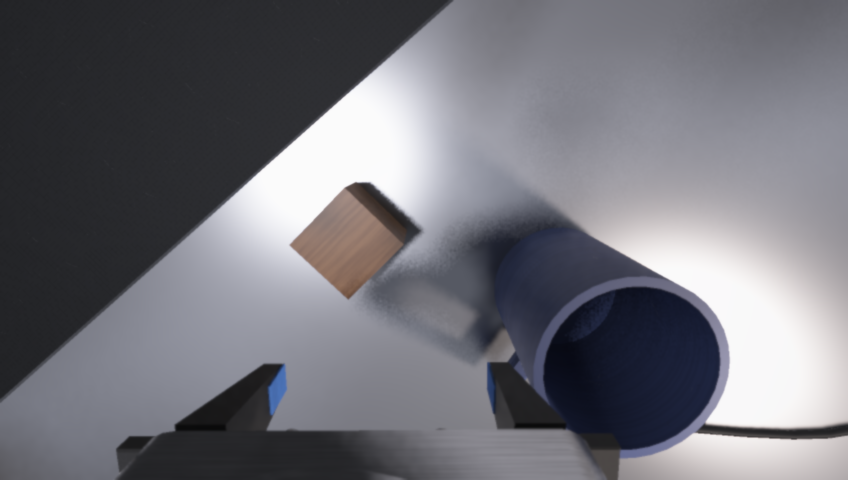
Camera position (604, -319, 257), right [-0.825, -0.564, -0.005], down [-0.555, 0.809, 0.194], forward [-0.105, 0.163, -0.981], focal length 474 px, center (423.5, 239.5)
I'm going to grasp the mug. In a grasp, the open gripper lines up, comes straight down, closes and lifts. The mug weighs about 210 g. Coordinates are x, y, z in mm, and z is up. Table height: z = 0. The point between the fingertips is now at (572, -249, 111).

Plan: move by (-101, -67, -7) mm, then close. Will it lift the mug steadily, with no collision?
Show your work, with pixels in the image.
Open fingertips: (640, 373) and (834, 372)
Their height above the table: 104 mm
Way in: clear.
Between the pads: nothing. They close 4 mm short of it.
Answer: No
